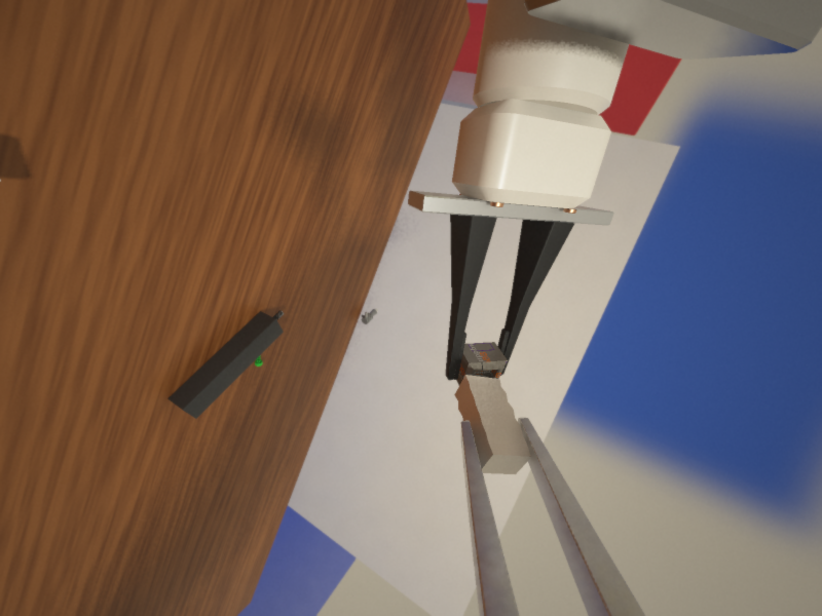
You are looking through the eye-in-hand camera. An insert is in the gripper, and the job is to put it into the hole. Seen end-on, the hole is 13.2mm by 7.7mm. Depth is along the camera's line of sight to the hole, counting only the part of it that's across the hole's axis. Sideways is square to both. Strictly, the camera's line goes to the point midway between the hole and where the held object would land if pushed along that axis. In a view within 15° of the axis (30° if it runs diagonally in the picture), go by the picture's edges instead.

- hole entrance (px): (485,376)
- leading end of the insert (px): (473,378)
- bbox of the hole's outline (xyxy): [471, 370, 499, 382]
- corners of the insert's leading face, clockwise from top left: (466,373), (485,375), (480,383), (462,381)
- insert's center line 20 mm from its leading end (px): (485,411)
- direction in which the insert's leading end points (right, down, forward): [-0.11, -0.59, 0.80]
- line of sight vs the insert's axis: 51 degrees
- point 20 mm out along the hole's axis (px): (504,408)
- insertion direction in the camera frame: [-0.25, -0.59, 0.77]
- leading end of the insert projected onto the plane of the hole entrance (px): (473,377)

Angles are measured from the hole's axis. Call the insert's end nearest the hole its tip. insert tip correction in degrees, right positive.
-7

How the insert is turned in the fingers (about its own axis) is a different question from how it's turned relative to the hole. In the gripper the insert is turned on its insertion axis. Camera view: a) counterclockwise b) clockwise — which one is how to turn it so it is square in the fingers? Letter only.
a

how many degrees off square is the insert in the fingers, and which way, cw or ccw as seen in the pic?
20° cw

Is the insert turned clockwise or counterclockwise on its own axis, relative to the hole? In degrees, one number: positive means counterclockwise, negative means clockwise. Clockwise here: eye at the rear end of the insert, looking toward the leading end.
-7

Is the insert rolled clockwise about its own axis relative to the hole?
yes

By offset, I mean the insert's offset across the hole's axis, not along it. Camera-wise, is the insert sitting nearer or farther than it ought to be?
nearer

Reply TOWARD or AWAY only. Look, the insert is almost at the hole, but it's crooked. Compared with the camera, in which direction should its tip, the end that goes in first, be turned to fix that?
TOWARD

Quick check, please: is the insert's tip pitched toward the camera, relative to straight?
No

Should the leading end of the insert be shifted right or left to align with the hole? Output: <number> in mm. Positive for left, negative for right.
-5.7

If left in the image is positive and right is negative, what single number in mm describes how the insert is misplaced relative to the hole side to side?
+5.7 mm
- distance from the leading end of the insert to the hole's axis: 7.3 mm
